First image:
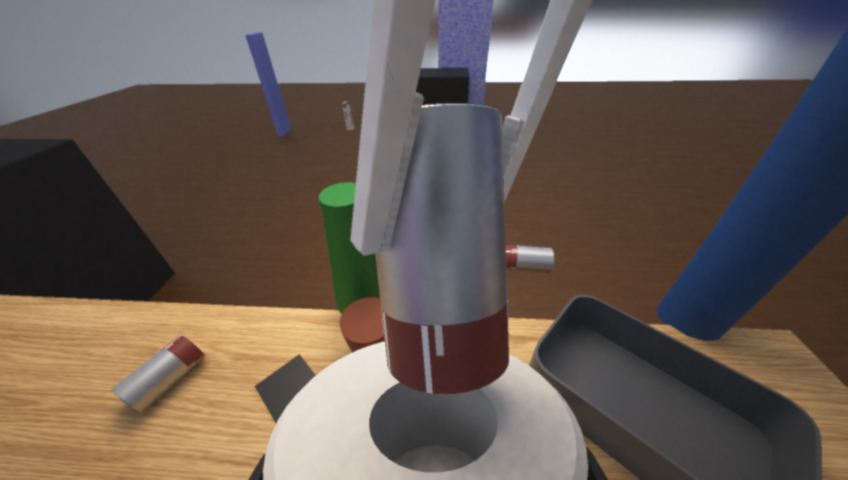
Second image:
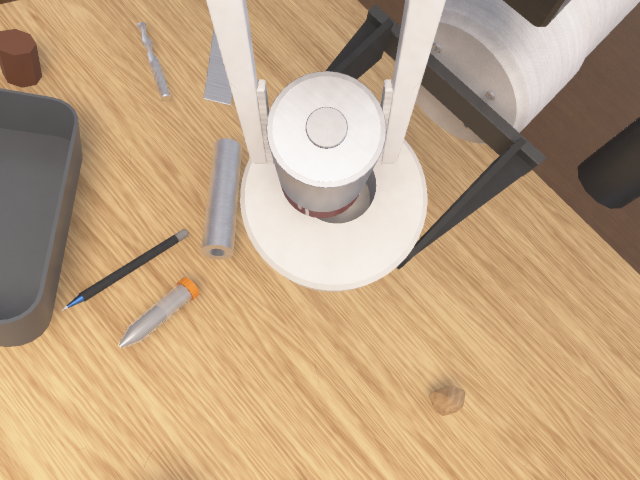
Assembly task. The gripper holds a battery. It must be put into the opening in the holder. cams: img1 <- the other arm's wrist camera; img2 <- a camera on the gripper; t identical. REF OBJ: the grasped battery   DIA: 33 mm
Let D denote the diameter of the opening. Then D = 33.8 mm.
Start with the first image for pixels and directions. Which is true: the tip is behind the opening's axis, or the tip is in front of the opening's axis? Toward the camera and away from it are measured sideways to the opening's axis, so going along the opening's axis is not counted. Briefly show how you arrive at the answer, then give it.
The first image: tip at (447, 355), opening at (433, 413)
The second image: tip at (321, 177), opening at (336, 184)
Let g be the gap along the axis, d the offset away from the first image's camera, and s the offset to the right in the first image
s ≈ 4.3 mm
In the first image it looks 13.8 mm out along the axis: 0.77 g + 0.64 d - 0.02 s = 13.8
In the second image it looks 2.0 mm out along the axis: 0.25 g - 0.76 d + 0.6 s = 2.0
Solving: g = 13.7 mm, d = 5.3 mm
Answer: behind
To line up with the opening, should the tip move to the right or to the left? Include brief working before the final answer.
Tip at (447, 355), opening at (433, 413)
Gap along the axis ≈ 13.8 mm
Pushed straight in, it lands at (448, 400)
Its miss has a component of 15.5 px to the right
Scale that way ≈ 3.65 px/mm
Offset = 15.5 / 3.65 = 4.2 mm
Answer: left
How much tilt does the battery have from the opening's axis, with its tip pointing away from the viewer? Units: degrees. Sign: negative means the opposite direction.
-1
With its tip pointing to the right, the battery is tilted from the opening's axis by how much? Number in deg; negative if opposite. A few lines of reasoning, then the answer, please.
Tip at (447, 355)
50 mm back along its center line: (434, 169)
If it were straight, that would be at (443, 168)
The difference has a component of 8.7 px to the left
At about 4.06 px/mm, that's 8.7 / 4.06 = 2.1 mm
Its rear end leans asin(2.1 / 50) = 2° that way, so its tip points to the right
Answer: 2
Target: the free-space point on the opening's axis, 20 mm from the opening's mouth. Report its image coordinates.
(430, 344)
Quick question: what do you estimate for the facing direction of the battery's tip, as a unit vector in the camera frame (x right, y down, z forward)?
[0.08, 0.98, 0.16]
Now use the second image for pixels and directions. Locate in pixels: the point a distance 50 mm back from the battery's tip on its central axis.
(325, 140)
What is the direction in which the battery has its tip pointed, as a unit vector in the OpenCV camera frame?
[-0.02, 0.09, 1.00]
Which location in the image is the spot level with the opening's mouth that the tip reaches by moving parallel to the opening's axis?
(321, 185)
